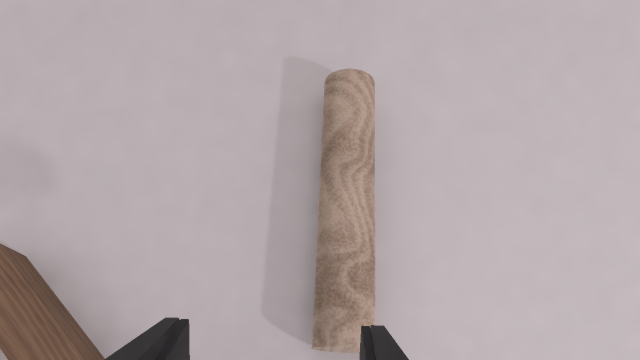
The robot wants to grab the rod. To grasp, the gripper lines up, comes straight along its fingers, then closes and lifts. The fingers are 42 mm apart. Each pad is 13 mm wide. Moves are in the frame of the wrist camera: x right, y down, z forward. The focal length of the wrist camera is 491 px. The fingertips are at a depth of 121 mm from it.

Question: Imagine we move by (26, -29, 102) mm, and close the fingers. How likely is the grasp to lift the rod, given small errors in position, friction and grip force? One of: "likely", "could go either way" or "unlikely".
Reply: unlikely

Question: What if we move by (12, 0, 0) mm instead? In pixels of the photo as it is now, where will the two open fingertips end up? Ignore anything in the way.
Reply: (236, 342) and (406, 349)

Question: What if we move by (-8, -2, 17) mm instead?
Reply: (176, 315) and (325, 320)

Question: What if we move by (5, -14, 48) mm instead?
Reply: (242, 255) and (364, 260)
